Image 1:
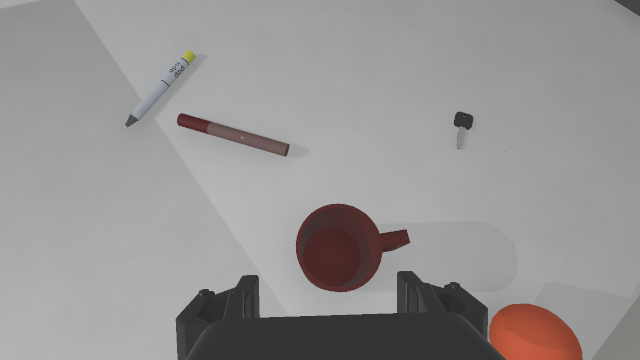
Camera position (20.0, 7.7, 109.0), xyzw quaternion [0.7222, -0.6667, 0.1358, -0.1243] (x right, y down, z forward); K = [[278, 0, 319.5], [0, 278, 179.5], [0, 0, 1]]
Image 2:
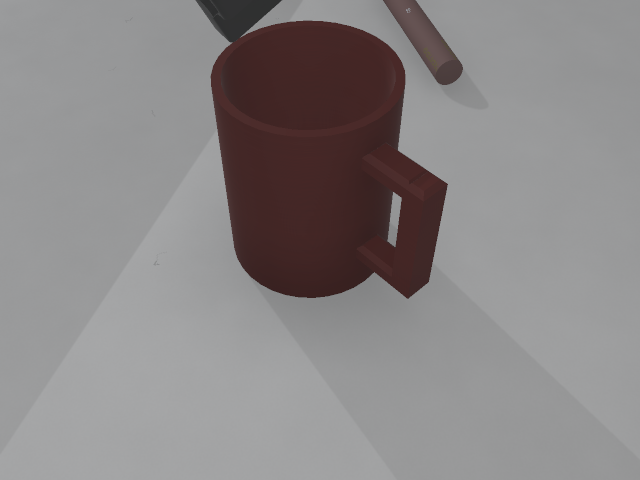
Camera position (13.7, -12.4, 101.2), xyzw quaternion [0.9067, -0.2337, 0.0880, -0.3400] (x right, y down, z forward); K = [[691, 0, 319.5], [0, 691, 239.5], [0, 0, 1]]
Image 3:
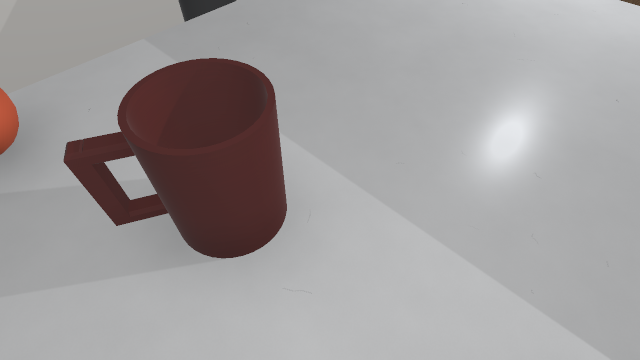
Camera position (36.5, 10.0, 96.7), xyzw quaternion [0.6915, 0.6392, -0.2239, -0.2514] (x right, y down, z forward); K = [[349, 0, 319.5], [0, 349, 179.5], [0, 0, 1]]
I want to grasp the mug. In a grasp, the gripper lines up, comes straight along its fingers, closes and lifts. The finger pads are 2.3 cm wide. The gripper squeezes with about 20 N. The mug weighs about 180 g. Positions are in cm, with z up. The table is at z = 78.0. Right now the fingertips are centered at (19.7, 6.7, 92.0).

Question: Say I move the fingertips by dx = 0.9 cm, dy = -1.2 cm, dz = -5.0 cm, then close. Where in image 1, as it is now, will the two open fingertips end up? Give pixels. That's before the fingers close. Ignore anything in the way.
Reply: (289, 283) and (393, 280)

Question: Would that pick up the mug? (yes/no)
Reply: no

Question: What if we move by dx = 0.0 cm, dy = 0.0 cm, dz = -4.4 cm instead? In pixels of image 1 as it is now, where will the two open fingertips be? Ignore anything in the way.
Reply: (270, 294) and (379, 291)

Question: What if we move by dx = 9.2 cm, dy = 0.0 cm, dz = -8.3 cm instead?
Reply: (289, 190) and (369, 188)
